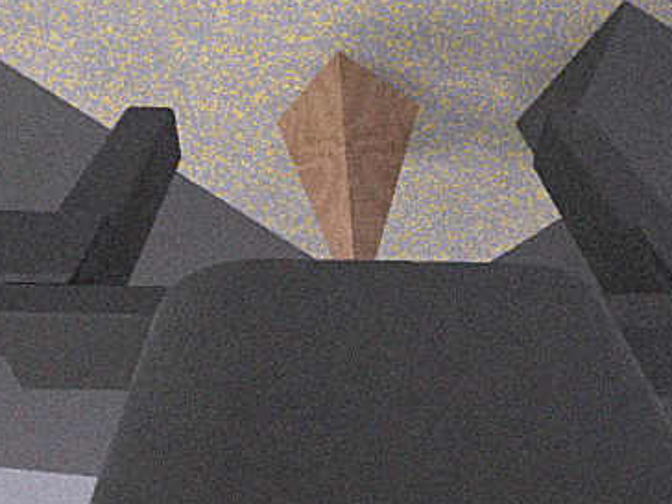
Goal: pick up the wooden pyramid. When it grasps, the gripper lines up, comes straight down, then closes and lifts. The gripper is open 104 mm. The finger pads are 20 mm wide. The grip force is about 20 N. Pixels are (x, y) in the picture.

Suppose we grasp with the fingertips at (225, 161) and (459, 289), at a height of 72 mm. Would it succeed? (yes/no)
yes
